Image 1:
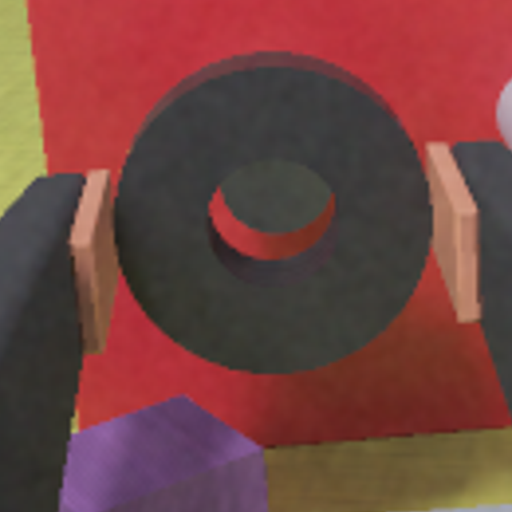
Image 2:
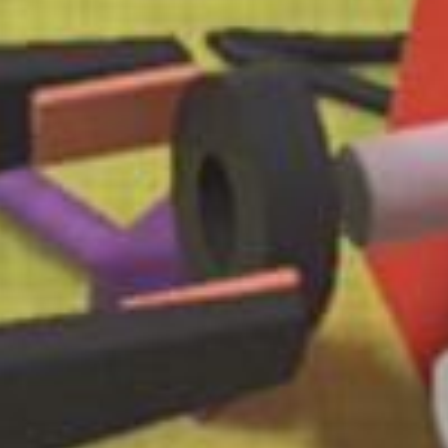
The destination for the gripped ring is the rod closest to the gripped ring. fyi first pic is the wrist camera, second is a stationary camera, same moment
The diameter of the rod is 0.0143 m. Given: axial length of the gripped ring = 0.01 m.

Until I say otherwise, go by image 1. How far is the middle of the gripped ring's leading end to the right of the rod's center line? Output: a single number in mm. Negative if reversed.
-0.8
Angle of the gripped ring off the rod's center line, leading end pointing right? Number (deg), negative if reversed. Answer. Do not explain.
0
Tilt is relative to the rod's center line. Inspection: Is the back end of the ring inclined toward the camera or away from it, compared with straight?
The back end is inclined 4° toward the camera.
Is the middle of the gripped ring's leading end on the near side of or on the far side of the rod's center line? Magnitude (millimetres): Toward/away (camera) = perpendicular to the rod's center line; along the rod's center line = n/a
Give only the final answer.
Near side, 0.7 mm
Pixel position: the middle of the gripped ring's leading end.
[272, 199]
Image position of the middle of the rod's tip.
[276, 180]
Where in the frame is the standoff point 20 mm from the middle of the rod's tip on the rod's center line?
[281, 237]
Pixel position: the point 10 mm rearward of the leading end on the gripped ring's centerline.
[273, 223]
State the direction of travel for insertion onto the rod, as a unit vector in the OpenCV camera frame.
[-0.05, -0.28, 0.96]
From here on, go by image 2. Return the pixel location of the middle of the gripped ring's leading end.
[289, 200]
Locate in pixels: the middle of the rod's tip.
[352, 196]
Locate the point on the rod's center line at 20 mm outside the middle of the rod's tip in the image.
[211, 223]
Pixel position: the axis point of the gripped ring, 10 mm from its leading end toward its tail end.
[219, 210]
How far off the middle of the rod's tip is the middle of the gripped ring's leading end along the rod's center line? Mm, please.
8.9 mm
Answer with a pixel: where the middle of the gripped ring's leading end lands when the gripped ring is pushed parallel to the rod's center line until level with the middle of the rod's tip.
[351, 188]
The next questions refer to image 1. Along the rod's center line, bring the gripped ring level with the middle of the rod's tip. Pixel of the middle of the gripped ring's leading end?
[270, 175]
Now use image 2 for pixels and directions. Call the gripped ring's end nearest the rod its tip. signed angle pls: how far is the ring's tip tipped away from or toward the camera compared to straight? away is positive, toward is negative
+3°
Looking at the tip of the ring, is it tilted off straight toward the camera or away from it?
Away
